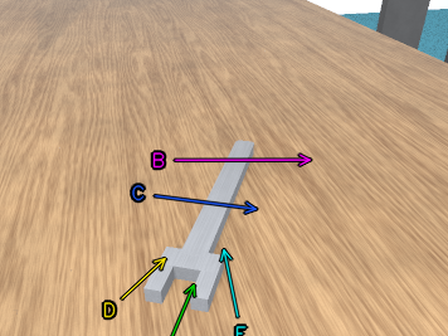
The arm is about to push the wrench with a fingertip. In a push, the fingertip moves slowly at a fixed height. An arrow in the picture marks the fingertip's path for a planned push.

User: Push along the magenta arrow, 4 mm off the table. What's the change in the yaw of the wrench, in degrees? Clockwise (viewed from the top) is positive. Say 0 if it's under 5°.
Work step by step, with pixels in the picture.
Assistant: The push goes from [175, 160] to [309, 159].
In the picture, it goes mostly right.
The center of mass is at [215, 211].
The push's line passes above the center of mass.
Pushing right, above the center of mass, turns it clockwise.
Answer: 28
